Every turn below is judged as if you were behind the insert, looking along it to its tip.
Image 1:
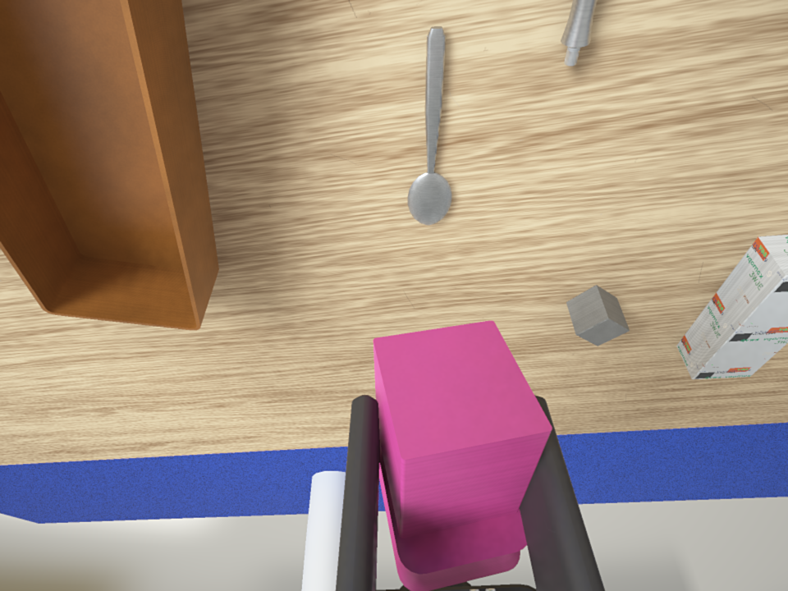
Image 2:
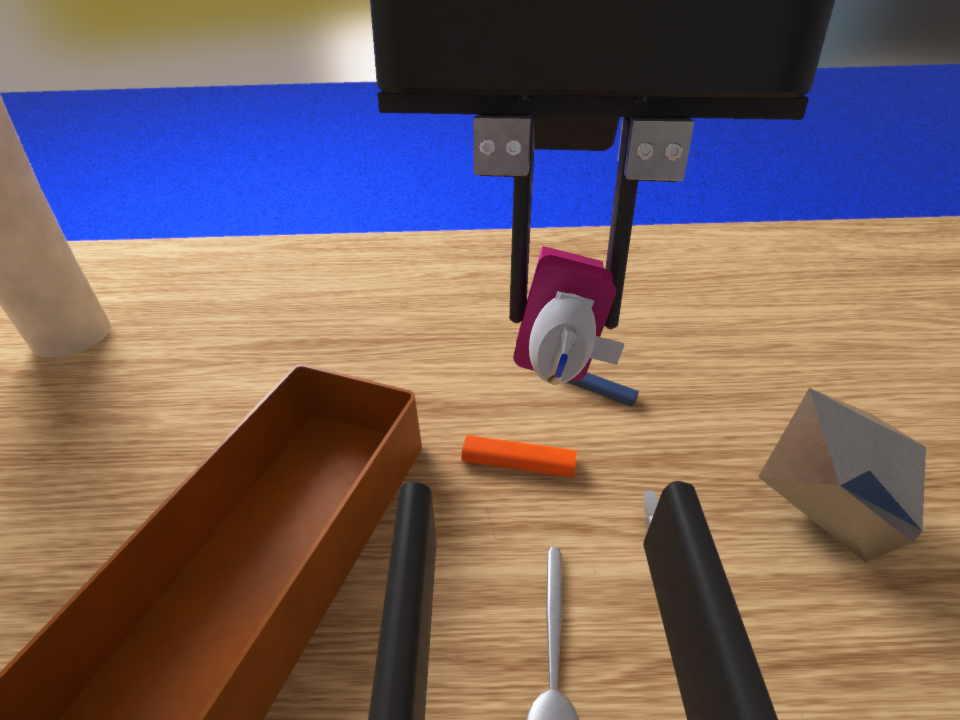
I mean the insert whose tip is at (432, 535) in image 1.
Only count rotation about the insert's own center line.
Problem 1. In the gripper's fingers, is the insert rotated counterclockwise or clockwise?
Counterclockwise
